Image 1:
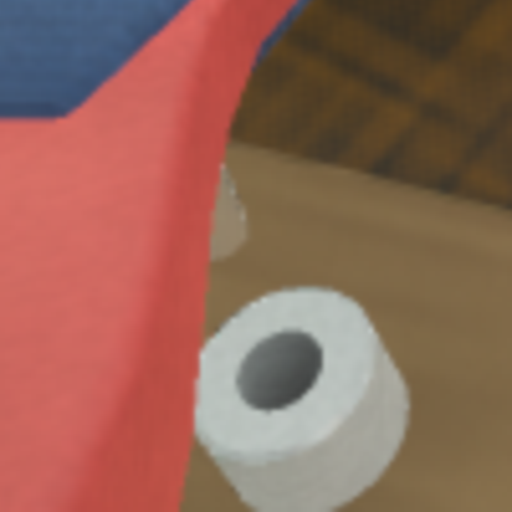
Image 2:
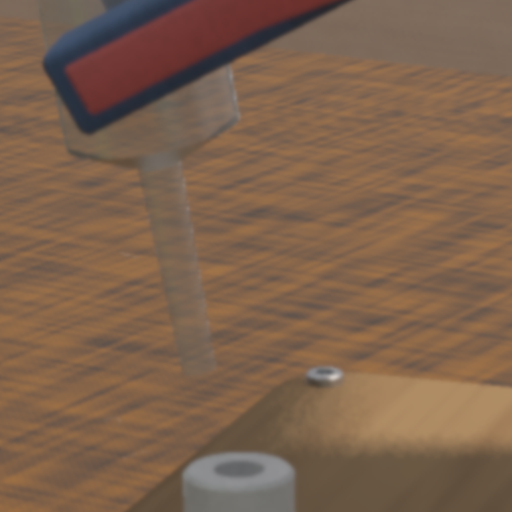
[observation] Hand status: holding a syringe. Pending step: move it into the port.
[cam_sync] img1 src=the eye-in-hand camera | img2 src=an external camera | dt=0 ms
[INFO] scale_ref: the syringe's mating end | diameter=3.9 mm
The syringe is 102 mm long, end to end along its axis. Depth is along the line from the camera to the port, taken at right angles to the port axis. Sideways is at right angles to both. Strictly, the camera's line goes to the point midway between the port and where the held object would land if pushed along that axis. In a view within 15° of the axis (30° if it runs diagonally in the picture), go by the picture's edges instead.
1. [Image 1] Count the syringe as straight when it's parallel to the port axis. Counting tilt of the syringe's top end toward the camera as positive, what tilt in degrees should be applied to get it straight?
9°
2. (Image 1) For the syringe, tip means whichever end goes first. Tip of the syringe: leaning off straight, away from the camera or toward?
Toward
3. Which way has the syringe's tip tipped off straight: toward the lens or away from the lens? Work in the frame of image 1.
Toward the lens, by 9°.
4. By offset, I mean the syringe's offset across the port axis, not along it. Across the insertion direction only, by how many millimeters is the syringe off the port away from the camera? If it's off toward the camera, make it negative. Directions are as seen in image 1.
+4 mm
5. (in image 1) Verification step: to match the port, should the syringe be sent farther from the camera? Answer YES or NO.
NO
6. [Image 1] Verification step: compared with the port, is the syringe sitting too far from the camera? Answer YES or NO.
YES
